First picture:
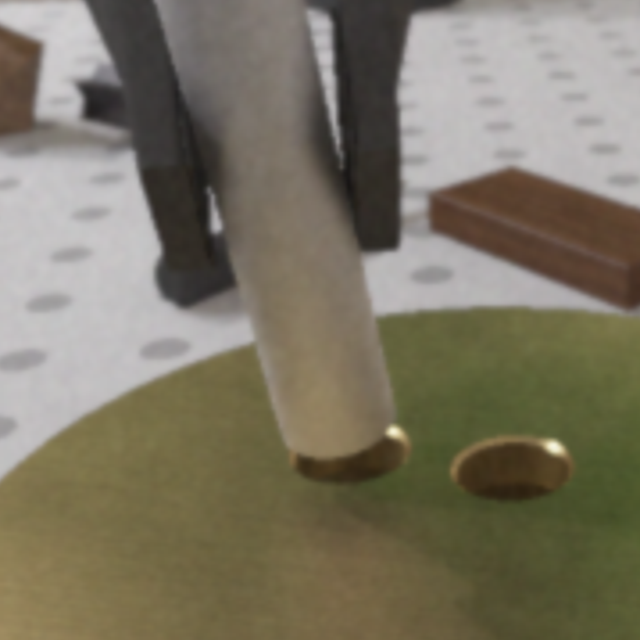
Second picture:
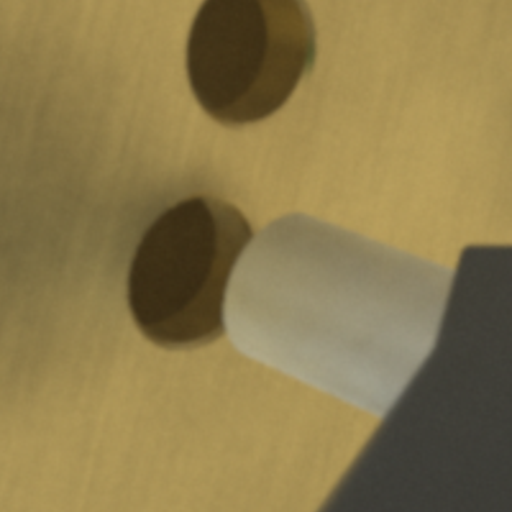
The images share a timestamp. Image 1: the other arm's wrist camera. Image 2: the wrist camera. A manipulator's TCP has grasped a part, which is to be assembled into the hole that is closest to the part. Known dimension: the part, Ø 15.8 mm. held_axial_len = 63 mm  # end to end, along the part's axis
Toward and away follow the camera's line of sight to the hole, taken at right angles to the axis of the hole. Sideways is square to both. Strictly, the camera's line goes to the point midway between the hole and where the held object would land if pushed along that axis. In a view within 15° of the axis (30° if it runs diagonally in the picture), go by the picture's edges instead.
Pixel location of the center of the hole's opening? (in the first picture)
(350, 451)
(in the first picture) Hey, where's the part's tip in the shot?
(339, 422)
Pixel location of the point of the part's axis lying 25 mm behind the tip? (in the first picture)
(299, 264)
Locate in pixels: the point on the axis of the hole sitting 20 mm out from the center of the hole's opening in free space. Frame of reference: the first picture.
(336, 326)
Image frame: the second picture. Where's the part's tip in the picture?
(279, 284)
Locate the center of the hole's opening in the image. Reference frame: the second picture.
(199, 271)
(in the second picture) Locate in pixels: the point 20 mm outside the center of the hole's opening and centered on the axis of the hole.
(327, 322)
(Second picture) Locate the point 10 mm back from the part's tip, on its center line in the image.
(352, 315)
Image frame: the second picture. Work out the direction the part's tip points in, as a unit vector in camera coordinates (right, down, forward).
[-0.85, -0.25, 0.47]
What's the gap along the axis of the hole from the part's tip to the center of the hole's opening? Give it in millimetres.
7.6 mm
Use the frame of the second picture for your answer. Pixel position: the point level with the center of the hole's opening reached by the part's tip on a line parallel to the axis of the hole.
(234, 267)
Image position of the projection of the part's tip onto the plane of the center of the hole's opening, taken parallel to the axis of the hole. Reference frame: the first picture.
(344, 468)
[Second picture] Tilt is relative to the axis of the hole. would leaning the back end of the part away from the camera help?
no
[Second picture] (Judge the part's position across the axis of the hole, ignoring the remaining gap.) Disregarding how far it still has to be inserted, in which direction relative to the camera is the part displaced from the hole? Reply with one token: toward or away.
away
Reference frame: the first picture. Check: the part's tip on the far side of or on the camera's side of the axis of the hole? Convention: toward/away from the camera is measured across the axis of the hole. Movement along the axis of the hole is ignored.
camera's side
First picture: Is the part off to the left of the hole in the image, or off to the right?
It's off to the left.
